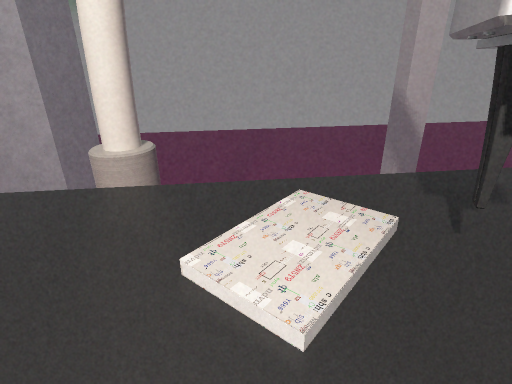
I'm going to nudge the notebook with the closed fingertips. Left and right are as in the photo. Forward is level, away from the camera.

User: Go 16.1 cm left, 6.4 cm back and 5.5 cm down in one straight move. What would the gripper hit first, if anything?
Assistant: The notebook
